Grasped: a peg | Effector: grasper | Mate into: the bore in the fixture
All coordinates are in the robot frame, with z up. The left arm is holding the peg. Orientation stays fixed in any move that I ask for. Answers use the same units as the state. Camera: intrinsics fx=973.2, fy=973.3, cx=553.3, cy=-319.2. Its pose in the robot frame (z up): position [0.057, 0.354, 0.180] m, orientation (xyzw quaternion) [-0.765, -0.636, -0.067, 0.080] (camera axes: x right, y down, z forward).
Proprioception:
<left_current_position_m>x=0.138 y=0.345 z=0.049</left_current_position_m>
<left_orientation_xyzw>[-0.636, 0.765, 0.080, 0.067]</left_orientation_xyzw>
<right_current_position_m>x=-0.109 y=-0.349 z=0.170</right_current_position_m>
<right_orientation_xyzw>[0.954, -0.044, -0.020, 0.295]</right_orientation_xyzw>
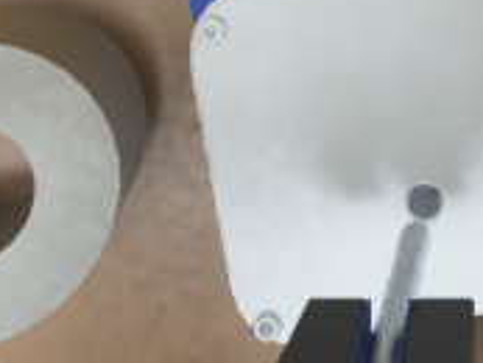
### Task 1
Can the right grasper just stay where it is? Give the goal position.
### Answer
x=-0.109 y=-0.349 z=0.170
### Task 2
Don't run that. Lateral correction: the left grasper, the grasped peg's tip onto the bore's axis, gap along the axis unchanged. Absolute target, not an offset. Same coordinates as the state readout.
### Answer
x=0.138 y=0.345 z=0.049
